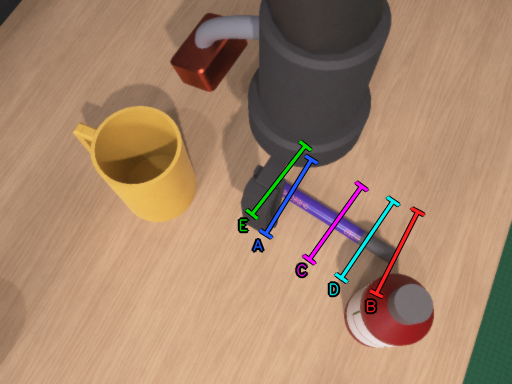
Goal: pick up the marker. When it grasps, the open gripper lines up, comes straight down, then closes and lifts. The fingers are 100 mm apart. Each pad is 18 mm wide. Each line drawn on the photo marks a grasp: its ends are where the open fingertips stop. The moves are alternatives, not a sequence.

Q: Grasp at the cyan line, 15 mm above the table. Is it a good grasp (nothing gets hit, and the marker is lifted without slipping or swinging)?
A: No.

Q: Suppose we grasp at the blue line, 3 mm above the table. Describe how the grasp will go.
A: It's held firmly, and lifts cleanly.

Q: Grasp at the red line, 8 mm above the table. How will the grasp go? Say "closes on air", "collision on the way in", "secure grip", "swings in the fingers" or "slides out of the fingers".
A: collision on the way in
